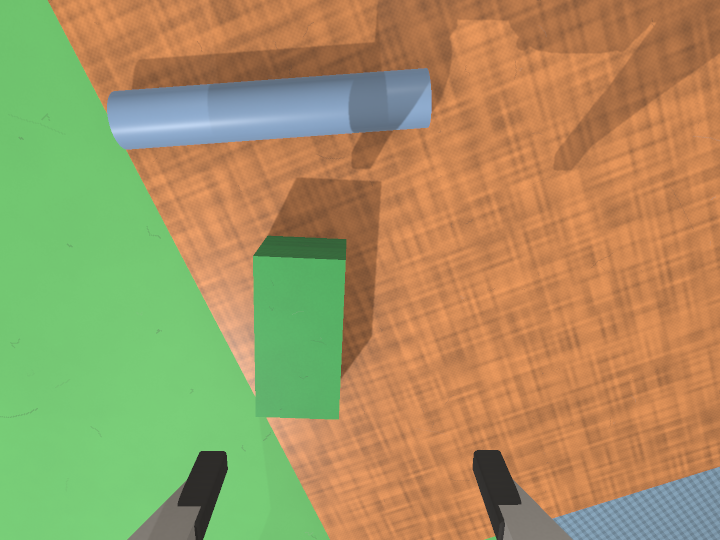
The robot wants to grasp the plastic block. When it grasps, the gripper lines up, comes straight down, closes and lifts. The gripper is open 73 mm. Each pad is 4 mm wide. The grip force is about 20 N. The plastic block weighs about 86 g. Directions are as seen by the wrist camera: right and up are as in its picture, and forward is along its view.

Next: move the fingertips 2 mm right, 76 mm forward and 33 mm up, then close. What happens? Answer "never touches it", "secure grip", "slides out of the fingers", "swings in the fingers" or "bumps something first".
bumps something first

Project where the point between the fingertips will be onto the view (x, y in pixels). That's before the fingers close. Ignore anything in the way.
(359, 322)

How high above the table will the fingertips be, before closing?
18 mm

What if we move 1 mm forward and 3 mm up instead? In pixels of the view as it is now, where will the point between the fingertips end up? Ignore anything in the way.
(350, 448)

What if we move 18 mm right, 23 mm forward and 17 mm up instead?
(403, 384)

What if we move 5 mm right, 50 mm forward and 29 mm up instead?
(366, 339)

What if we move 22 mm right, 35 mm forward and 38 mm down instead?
(412, 524)
